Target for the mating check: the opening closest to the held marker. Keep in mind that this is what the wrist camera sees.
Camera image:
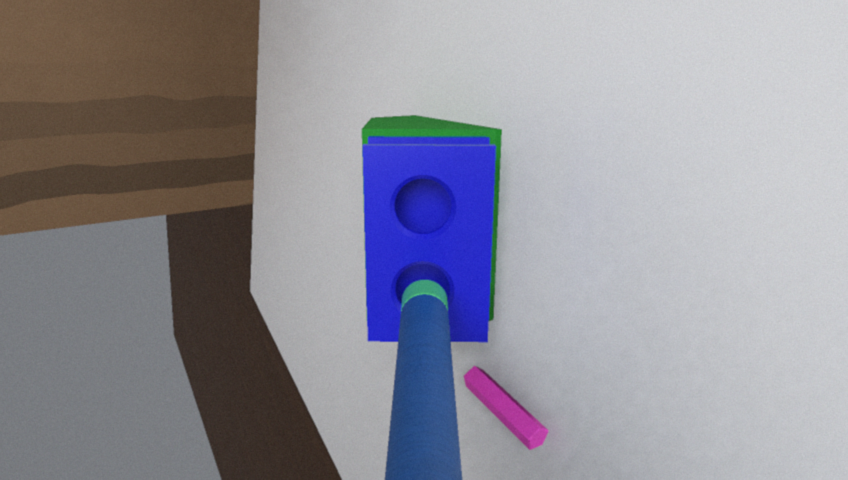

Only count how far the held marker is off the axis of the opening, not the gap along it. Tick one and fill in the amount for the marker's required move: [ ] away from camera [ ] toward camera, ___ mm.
Away from camera, 2 mm
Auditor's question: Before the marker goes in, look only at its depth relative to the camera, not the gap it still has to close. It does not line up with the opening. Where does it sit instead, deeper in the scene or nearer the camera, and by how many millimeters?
Nearer the camera, 2 mm
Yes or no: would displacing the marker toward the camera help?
No
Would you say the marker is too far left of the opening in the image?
No
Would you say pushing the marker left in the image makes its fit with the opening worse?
No
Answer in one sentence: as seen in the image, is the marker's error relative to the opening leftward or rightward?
Its error is rightward.
